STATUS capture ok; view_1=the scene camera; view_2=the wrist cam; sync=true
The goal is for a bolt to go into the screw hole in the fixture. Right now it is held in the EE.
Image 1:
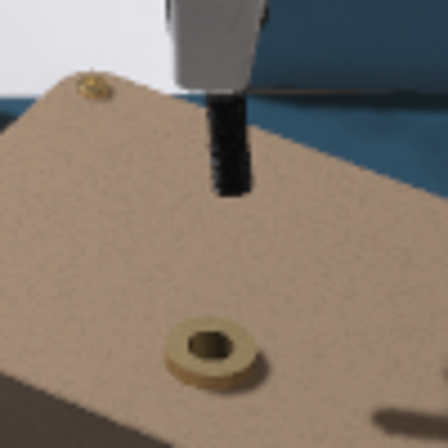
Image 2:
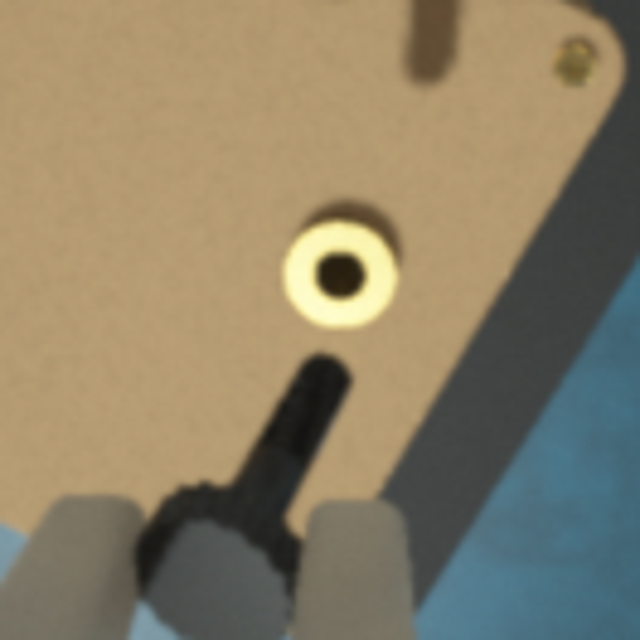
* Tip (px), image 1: x=233, y=190
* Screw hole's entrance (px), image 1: x=211, y=345
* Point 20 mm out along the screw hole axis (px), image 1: x=224, y=219
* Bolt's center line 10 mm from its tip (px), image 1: x=226, y=112
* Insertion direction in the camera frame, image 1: [-0.01, 0.76, 0.64]
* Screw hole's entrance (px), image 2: x=340, y=275
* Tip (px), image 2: x=327, y=375
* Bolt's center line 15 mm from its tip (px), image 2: x=262, y=493
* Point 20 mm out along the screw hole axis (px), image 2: x=329, y=360
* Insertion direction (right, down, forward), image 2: [0.05, -0.22, 0.98]
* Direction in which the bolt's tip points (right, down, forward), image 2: [0.31, -0.37, 0.88]
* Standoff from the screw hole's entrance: 24.5 mm
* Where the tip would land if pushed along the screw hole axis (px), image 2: x=340, y=268
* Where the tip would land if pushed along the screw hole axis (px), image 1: x=217, y=346
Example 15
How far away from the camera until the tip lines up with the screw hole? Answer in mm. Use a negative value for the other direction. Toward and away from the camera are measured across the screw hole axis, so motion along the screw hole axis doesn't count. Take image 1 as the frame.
0.0
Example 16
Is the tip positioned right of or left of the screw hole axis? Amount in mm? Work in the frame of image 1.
0.8 mm right
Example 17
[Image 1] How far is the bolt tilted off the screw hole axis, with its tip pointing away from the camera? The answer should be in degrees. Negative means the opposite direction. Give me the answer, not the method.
-15
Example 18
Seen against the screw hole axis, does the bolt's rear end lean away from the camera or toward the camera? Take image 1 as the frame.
Away
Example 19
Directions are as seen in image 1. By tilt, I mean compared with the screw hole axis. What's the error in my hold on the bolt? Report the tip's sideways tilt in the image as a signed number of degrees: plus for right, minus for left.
10°
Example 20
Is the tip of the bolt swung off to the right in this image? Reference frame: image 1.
Yes.
